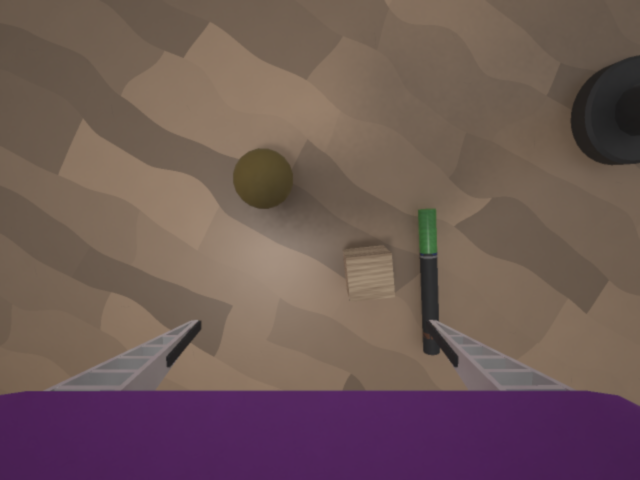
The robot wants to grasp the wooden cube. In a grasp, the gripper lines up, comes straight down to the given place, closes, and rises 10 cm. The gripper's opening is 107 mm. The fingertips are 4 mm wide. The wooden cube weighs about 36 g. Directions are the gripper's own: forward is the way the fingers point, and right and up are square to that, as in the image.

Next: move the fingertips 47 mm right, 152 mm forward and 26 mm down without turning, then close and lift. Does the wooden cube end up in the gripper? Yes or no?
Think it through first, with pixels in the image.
Open fingertips: (309, 286) and (425, 286)
Their height above the table: 18 mm
Way in: clear.
The fingers overlap it by 21 mm from their tips.
Width at the pads: 39 mm
Once gripped, the pads press on it about 5° from head-on.
Weight: about 36 g
Center of mass: (367, 272), 14 mm horizontally from the middle of where it's gripped
The pads can hold that.
Answer: Yes

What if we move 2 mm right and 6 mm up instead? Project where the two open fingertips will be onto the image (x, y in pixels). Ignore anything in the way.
(206, 313) and (431, 313)

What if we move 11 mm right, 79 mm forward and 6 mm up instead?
(255, 271) and (407, 271)

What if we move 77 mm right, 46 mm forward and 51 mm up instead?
(355, 210) and (537, 210)

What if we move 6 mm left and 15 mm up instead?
(187, 294) and (414, 294)

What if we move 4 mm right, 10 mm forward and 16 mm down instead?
(218, 347) and (426, 347)

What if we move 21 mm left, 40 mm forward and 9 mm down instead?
(189, 311) and (369, 311)

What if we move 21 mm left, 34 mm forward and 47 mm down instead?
(189, 377) and (369, 377)

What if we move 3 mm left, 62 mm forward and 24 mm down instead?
(230, 321) and (390, 321)
